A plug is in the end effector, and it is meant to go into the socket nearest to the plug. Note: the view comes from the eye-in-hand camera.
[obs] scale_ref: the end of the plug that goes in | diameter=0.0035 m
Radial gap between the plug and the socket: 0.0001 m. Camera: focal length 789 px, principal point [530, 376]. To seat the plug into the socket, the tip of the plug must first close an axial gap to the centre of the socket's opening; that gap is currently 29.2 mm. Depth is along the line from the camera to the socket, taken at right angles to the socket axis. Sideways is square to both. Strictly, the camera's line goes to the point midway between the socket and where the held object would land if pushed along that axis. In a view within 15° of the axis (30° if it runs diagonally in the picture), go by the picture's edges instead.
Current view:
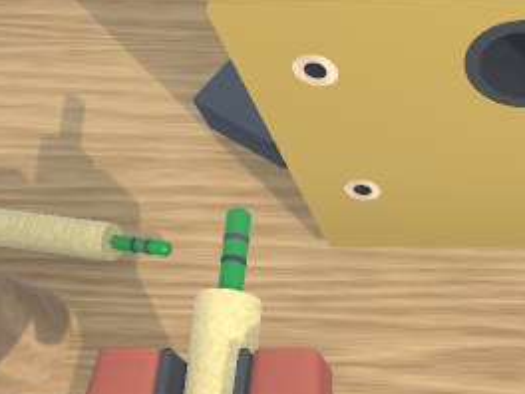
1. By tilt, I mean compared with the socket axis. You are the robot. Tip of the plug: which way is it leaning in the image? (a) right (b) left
b
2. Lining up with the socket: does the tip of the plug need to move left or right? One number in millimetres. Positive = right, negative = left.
8.3
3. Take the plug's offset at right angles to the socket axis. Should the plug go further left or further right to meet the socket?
right
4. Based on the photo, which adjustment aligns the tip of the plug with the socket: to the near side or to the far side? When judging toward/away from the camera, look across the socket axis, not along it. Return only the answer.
Far side
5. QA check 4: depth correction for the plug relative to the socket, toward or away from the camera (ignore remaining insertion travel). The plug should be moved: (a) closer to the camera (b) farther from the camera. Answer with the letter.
b
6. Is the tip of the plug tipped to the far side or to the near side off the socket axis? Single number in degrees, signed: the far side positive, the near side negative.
-3.9
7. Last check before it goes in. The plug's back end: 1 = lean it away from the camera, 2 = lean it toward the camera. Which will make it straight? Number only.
2
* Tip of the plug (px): [239, 211]
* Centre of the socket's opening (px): [315, 70]
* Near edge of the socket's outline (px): [316, 62]
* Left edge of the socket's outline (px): [303, 67]
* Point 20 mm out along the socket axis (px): [303, 173]
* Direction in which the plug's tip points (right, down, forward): [0.00, -0.96, 0.28]
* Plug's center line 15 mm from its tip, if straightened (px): [225, 303]
